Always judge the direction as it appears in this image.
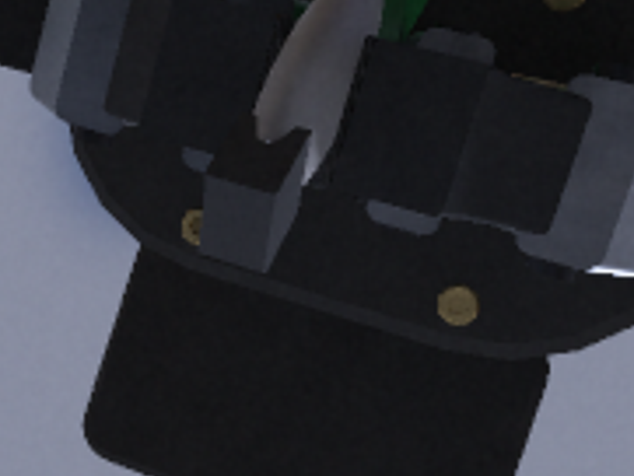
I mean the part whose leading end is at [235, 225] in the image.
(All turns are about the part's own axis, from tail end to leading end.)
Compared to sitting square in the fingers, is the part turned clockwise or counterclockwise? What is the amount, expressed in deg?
0 degrees
